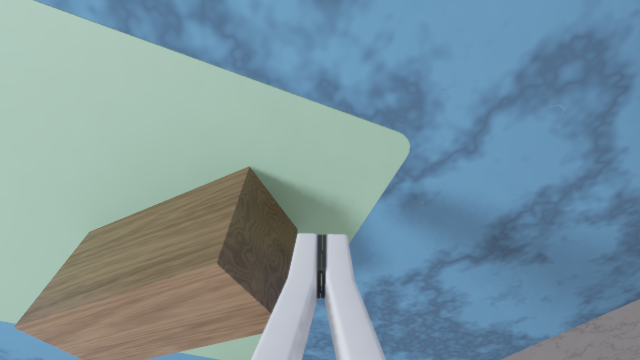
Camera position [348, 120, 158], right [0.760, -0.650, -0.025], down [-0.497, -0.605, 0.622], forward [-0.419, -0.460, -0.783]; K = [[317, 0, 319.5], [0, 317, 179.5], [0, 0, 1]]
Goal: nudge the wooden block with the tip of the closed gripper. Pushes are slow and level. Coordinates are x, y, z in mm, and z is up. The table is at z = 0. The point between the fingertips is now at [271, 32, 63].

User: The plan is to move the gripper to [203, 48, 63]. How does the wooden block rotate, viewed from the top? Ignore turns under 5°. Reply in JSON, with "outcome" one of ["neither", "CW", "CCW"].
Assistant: {"outcome": "neither"}

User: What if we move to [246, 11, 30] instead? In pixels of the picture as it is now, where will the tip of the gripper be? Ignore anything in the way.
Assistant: [313, 240]

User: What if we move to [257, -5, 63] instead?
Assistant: [346, 293]

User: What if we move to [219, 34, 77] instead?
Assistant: [238, 312]

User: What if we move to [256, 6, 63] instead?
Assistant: [332, 286]

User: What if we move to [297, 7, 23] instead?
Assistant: [387, 198]

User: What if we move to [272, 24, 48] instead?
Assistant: [333, 232]
